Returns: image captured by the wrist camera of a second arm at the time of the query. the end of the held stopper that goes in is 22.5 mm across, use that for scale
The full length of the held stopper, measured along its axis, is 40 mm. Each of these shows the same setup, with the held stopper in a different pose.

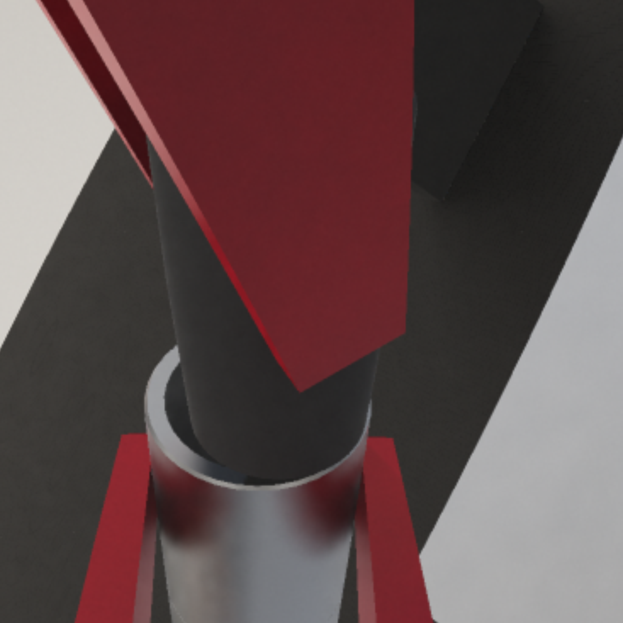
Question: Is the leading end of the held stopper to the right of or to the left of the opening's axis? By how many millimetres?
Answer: 2 mm right

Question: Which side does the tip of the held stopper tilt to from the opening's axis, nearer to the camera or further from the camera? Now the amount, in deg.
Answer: 2 degrees nearer

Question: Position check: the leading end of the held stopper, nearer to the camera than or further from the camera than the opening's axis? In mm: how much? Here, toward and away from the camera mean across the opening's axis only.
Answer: 6 mm nearer
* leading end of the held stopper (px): (278, 410)
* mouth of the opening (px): (257, 396)
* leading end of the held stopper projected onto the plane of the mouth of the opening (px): (277, 437)

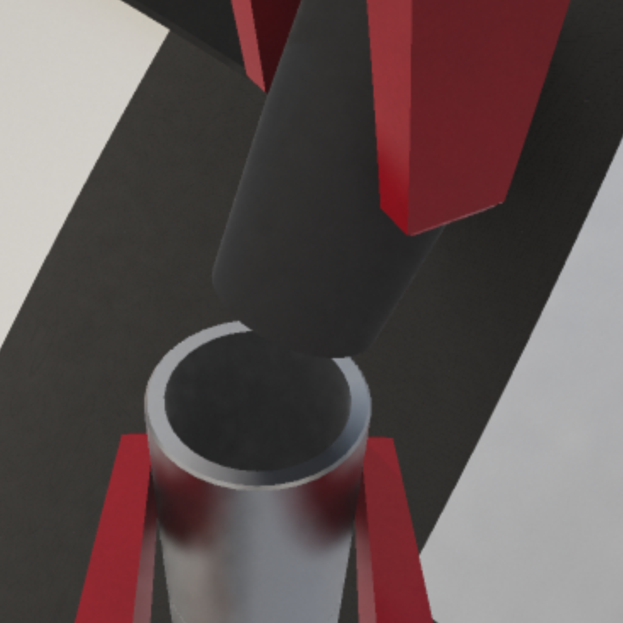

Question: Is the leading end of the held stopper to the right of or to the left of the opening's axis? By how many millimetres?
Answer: 4 mm right

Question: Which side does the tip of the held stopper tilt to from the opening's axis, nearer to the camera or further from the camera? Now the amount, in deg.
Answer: 9 degrees nearer

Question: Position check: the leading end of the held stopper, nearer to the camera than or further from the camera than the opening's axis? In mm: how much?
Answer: 2 mm further
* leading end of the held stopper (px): (296, 299)
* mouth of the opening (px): (257, 396)
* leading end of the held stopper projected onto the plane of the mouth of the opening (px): (292, 383)

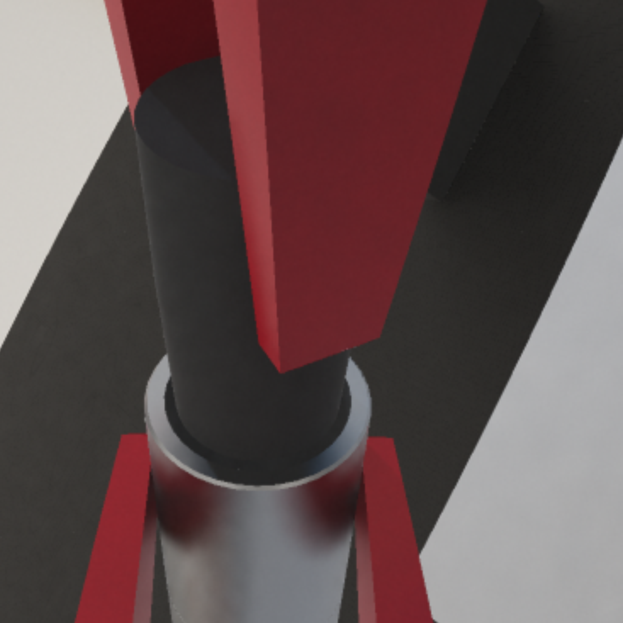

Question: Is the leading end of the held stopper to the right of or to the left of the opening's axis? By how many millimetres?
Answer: 0 mm

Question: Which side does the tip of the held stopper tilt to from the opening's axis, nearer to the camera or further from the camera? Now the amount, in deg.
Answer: 0 degrees

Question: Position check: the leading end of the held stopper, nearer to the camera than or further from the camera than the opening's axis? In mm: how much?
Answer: 0 mm
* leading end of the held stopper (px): (257, 395)
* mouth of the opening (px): (257, 396)
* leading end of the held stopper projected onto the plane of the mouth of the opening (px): (257, 396)

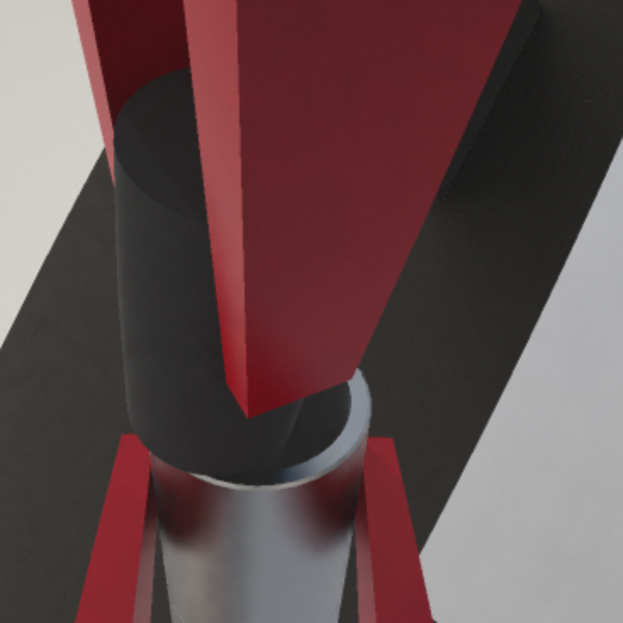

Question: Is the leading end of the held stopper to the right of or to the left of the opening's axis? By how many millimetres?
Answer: 6 mm left

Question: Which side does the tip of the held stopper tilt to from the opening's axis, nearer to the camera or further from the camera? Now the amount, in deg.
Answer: 6 degrees further

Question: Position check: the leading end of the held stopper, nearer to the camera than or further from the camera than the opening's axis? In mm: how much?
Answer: 3 mm nearer
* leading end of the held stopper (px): (211, 404)
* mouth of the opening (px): (257, 396)
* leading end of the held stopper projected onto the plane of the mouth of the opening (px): (212, 412)

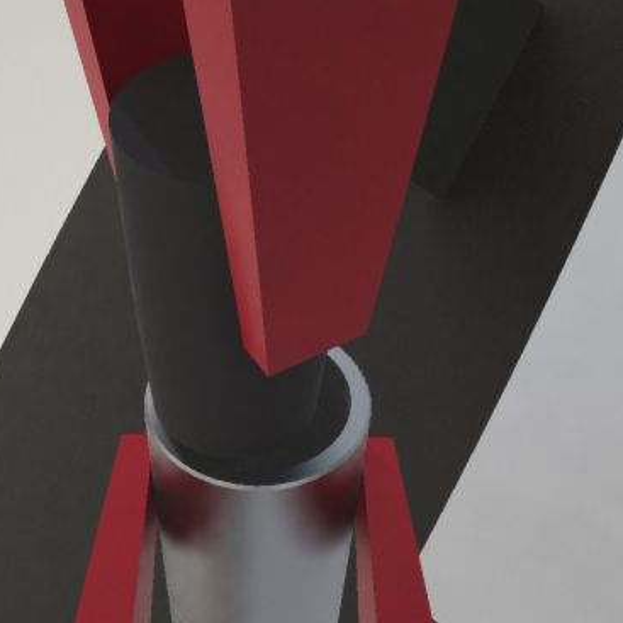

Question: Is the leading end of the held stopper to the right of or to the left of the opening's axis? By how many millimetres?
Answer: 3 mm left

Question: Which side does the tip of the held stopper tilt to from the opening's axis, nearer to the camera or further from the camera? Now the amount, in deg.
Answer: 2 degrees further

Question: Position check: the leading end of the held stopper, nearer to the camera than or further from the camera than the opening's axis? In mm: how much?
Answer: 0 mm
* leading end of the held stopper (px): (234, 392)
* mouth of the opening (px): (257, 396)
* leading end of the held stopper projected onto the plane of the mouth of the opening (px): (235, 396)

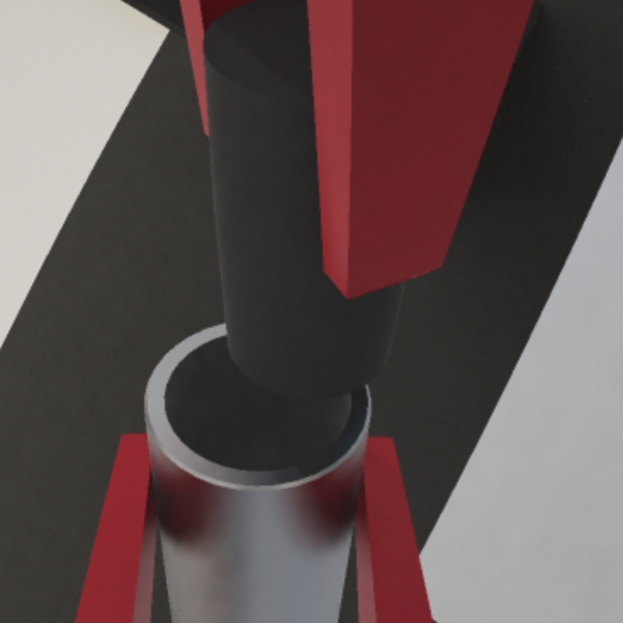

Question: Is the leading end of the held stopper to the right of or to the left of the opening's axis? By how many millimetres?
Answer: 6 mm right

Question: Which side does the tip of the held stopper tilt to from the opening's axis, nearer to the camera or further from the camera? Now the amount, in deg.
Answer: 0 degrees

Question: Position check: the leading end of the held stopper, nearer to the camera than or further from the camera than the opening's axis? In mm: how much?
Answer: 6 mm further
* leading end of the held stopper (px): (309, 338)
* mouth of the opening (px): (257, 396)
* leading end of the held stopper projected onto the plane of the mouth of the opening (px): (307, 363)

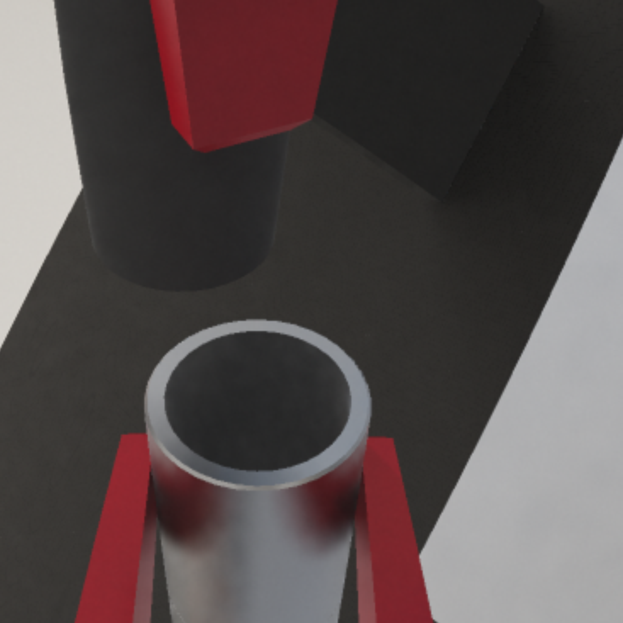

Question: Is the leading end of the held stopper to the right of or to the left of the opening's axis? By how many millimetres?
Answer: 8 mm left

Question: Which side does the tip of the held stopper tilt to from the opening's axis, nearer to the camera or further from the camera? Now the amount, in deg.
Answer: 1 degree further

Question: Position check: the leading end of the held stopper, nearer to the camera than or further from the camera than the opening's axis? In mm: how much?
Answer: 5 mm further
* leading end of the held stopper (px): (183, 229)
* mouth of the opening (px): (257, 396)
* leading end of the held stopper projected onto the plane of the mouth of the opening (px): (191, 369)

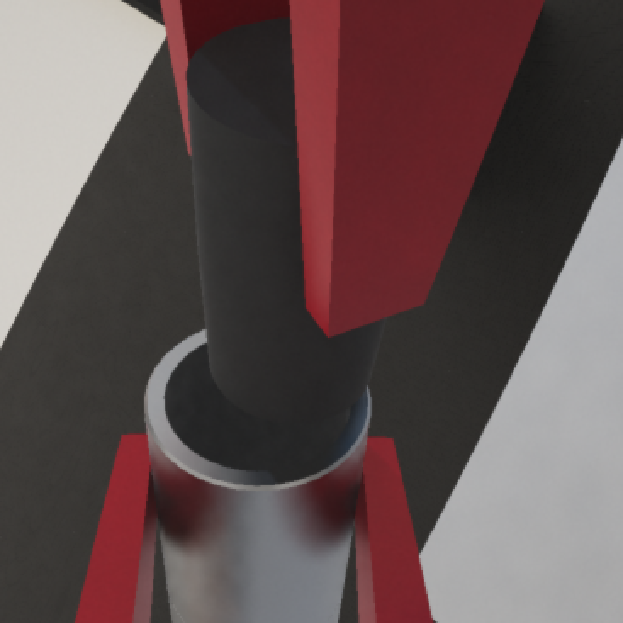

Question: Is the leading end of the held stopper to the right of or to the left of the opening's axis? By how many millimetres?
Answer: 4 mm right

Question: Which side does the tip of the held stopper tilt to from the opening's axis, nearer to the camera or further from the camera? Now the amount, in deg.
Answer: 2 degrees further

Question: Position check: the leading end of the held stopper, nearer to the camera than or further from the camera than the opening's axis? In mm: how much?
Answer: 4 mm further
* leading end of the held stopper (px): (291, 359)
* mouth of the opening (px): (257, 396)
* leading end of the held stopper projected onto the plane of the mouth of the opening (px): (290, 374)
